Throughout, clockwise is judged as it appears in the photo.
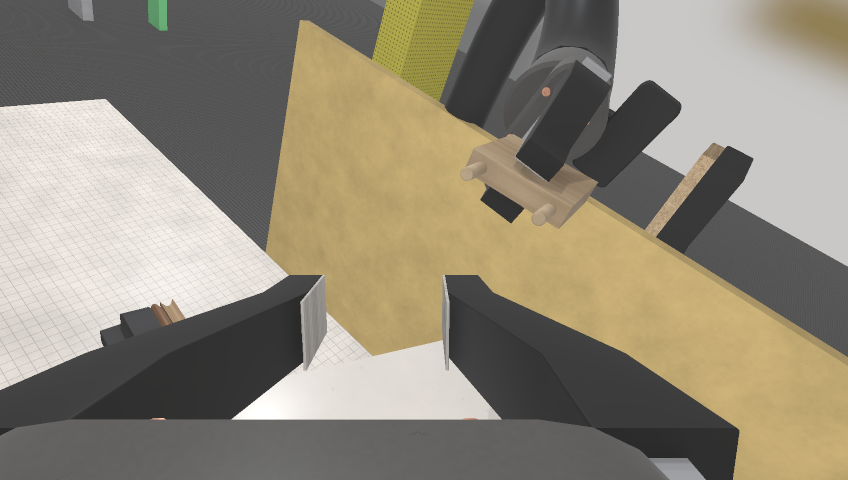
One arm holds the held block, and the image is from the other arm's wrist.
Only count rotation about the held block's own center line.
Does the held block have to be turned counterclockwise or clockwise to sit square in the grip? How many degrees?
clockwise, 12 degrees
